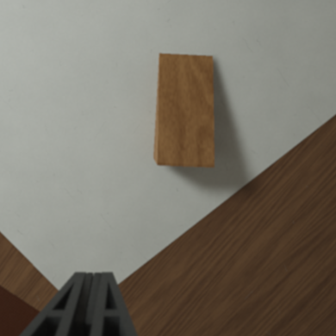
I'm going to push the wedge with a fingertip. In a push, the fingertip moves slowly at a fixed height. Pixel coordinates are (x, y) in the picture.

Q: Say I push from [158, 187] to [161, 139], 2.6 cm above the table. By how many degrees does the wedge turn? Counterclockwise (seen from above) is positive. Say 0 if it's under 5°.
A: -15

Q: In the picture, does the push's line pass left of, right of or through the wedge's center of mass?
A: Left of it
